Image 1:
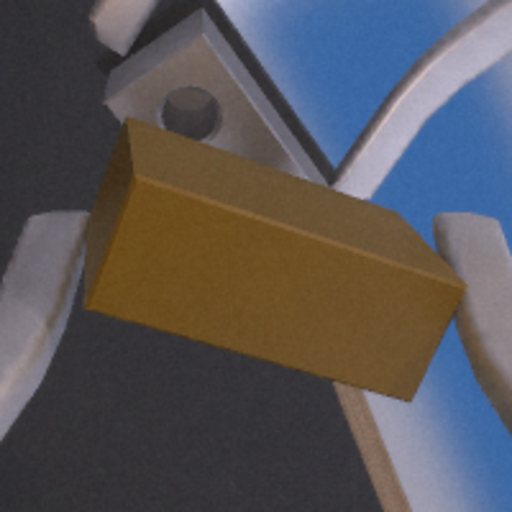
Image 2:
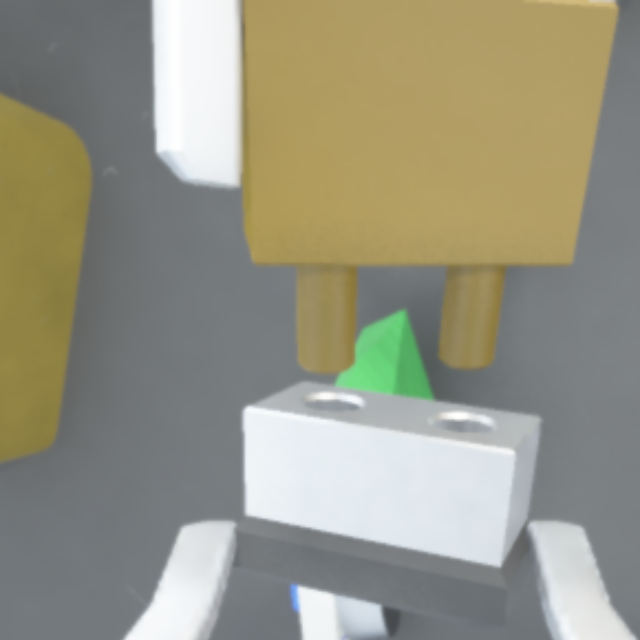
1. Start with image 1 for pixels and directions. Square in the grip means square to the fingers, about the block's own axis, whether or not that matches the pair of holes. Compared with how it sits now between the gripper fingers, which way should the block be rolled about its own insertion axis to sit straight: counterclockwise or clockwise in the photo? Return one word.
counterclockwise
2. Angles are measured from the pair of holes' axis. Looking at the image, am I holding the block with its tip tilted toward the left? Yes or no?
Yes
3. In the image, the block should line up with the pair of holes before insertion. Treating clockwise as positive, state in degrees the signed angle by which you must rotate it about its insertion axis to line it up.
+32.9°
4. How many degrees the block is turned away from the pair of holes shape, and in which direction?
32.9° counterclockwise
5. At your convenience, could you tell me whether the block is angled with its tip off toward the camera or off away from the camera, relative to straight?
Away
